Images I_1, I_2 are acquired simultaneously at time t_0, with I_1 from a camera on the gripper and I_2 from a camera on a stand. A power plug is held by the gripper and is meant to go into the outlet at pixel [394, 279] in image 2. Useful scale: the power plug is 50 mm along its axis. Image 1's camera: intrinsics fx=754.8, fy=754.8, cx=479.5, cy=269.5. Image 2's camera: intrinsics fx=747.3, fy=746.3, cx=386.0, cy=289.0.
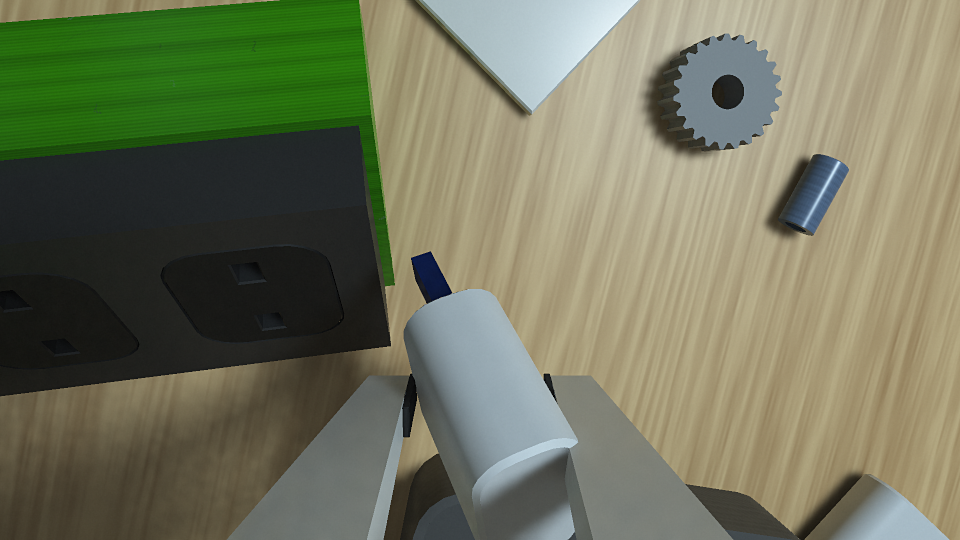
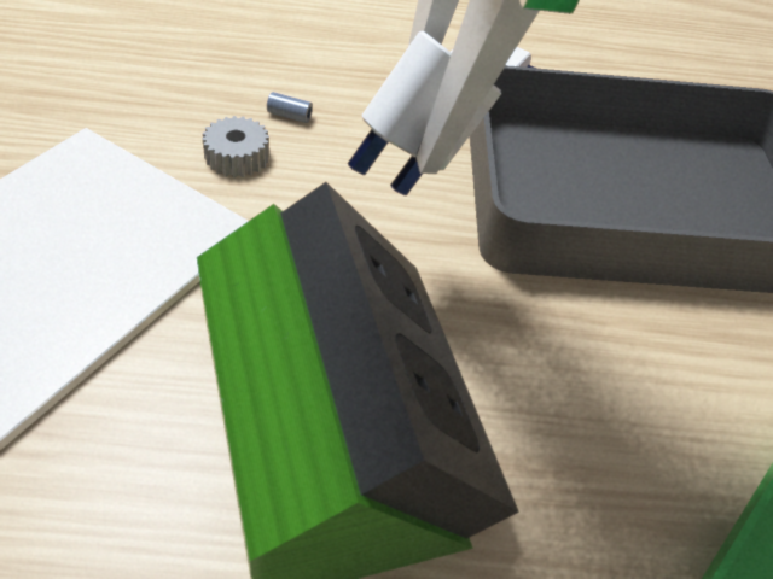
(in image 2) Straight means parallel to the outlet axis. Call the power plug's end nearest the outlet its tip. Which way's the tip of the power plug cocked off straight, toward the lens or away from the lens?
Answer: Away
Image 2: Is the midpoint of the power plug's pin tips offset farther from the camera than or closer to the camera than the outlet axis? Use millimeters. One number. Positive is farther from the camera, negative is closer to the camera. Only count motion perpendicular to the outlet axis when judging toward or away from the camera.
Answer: +18.1
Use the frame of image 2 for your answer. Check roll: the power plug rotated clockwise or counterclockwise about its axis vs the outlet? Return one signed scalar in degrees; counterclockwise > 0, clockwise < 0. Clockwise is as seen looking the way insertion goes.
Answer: +2.5
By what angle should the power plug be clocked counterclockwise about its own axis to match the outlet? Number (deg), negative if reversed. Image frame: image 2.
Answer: -2.5
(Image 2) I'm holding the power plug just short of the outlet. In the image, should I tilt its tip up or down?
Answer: Up
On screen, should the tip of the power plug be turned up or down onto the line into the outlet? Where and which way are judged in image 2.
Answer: up
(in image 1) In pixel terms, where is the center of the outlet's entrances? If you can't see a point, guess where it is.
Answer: (259, 299)
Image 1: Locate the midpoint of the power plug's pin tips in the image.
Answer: (429, 301)
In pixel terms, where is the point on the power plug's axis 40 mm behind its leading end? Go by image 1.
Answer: (508, 464)
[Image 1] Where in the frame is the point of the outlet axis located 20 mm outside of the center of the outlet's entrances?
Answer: (261, 386)
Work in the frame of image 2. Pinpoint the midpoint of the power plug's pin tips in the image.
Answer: (377, 181)
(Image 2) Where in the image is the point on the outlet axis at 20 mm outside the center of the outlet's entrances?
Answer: (444, 248)
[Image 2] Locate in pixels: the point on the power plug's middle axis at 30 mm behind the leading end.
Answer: (428, 110)
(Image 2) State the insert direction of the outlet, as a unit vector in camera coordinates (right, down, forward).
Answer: [-0.82, 0.51, 0.25]
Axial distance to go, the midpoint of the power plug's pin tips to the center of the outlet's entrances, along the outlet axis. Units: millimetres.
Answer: 9.8 mm
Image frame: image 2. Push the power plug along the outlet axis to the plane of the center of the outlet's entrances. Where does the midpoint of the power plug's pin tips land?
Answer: (354, 196)
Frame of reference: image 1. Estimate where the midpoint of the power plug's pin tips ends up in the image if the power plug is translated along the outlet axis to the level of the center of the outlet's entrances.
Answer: (423, 260)
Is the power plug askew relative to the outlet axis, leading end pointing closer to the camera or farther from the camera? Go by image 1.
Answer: Farther
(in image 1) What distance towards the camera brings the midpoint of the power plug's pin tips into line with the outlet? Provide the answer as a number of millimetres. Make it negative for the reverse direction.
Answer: -11.3
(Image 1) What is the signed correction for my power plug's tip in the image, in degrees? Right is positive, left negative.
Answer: 11.7°
